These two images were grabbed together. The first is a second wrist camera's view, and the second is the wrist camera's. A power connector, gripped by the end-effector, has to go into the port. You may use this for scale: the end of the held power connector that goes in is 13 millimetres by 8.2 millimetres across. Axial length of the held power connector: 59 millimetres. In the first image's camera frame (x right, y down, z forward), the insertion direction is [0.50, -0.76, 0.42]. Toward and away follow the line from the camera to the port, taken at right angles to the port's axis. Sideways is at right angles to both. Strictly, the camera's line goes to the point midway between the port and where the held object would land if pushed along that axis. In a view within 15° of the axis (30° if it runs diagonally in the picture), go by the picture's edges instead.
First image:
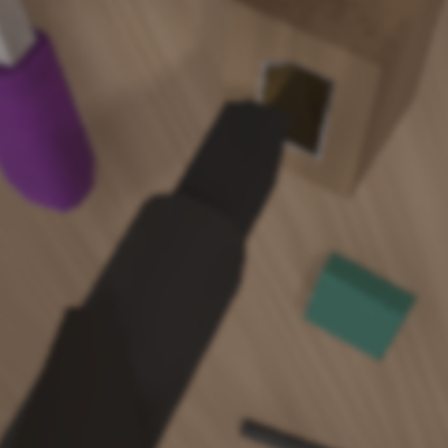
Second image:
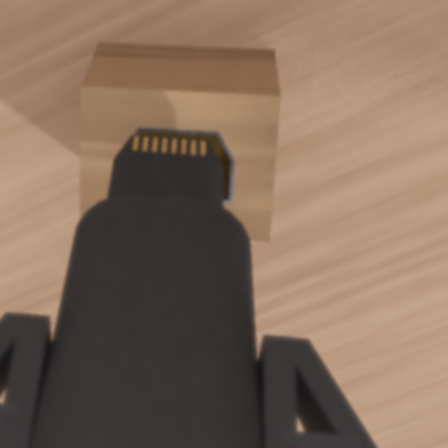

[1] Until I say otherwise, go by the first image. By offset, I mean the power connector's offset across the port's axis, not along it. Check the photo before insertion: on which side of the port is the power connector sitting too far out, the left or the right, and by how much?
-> The left, 1.7 mm

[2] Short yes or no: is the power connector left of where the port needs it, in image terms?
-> Yes

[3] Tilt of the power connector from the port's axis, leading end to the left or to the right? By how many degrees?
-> Left, 5°

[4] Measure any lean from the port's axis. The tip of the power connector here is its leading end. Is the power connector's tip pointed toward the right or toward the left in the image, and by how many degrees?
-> Toward the left, 5°

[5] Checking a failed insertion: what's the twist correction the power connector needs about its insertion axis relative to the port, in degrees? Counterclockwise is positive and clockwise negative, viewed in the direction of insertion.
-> 2°

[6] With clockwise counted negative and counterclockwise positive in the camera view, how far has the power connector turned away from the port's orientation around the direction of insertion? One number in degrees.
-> -2°

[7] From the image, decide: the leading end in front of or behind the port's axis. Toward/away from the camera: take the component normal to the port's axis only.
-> Behind

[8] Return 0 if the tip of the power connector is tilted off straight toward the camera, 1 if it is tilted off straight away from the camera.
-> 1

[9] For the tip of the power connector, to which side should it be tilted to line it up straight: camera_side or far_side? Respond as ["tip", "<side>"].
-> ["tip", "camera_side"]
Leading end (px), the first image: [253, 137]
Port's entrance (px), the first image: [293, 106]
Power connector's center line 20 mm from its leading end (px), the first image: [185, 260]
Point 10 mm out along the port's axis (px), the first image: [253, 161]
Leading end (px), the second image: [167, 167]
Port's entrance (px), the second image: [176, 165]
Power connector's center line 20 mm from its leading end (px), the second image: [160, 258]
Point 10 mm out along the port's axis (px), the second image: [172, 197]
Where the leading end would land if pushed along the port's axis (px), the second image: [170, 149]
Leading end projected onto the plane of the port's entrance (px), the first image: [277, 104]

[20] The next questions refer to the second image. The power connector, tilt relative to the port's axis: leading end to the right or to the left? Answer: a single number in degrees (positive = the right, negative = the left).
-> -2

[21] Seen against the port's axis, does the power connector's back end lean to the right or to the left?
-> Right

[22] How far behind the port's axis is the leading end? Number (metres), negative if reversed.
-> -0.0020

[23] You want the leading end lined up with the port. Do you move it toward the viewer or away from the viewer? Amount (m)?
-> Away, 0.0020 m
